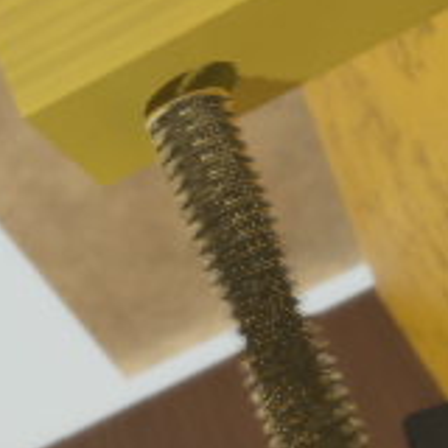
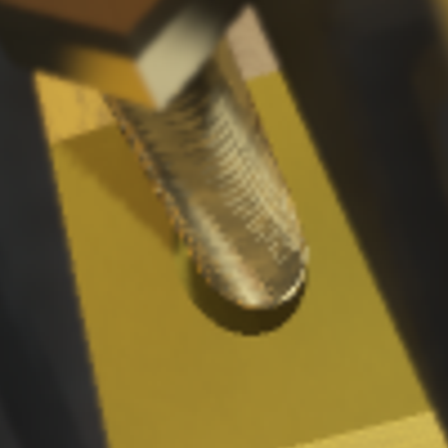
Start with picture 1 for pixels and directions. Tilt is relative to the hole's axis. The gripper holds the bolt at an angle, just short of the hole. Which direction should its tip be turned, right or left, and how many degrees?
Left, 5.2 degrees
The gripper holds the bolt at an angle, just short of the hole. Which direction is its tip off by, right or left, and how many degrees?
Right, 5.2 degrees
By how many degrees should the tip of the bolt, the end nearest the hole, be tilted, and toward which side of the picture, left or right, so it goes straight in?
5.2° to the left
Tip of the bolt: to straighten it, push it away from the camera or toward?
Away
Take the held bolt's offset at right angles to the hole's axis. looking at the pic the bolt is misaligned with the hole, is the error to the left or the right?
to the left
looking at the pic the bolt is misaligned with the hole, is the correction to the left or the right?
to the right
